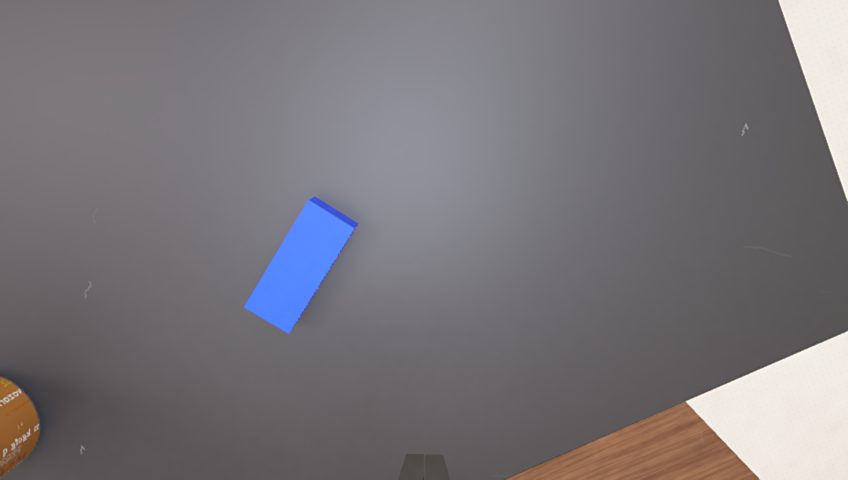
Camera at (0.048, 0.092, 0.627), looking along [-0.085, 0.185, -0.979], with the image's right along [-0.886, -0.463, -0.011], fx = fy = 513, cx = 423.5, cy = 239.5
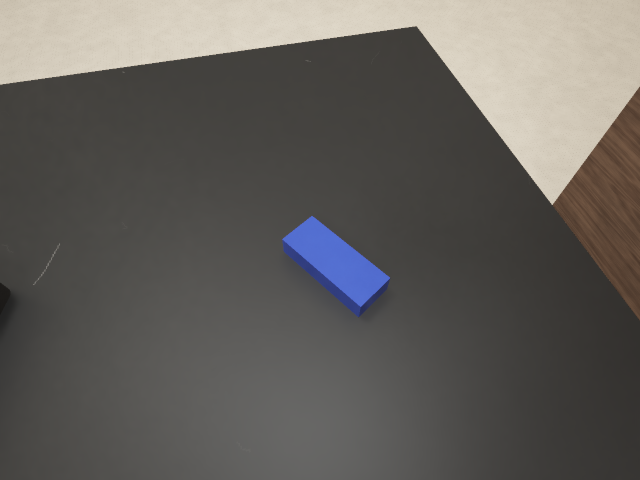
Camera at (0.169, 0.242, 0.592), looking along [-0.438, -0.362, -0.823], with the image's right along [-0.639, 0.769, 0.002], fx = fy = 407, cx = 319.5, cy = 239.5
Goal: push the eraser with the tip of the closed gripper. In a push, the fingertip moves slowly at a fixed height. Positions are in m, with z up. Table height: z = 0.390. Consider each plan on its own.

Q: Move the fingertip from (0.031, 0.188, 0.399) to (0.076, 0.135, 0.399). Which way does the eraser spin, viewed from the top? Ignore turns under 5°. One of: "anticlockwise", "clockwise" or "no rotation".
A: anticlockwise

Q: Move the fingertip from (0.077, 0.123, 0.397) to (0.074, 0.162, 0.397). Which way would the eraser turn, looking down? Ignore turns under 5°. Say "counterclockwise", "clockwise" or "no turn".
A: no turn
